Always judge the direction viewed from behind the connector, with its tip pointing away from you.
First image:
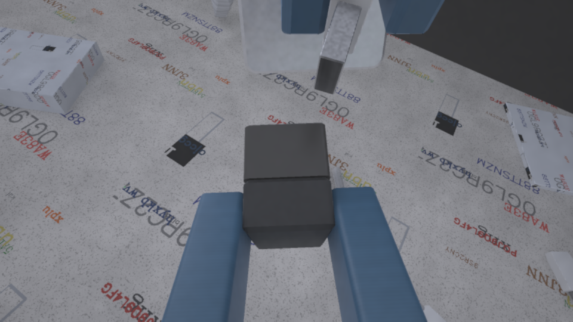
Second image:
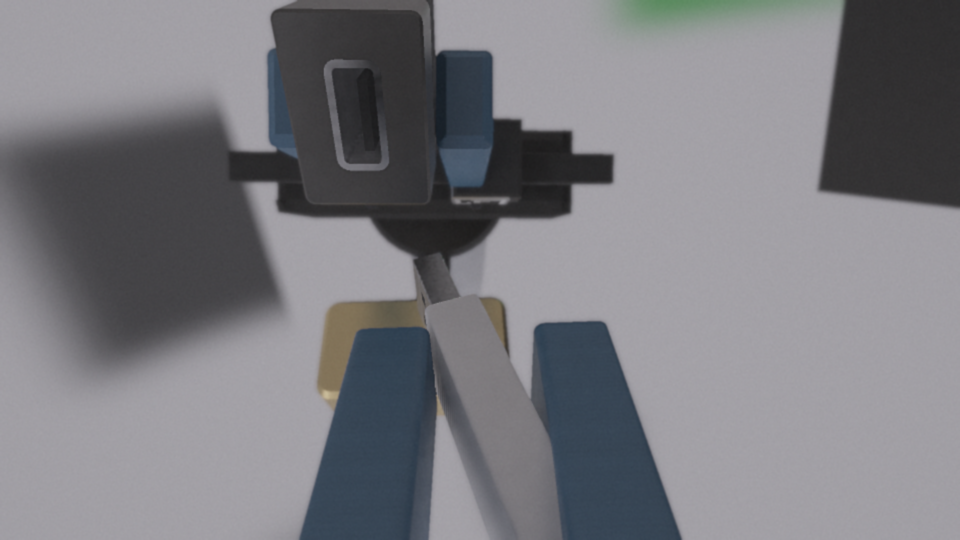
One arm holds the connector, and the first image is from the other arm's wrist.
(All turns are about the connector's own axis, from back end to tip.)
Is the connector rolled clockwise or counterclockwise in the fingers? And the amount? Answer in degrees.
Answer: 2 degrees clockwise

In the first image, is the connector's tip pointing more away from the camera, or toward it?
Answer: toward

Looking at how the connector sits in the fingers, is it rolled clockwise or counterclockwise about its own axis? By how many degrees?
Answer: 2 degrees clockwise
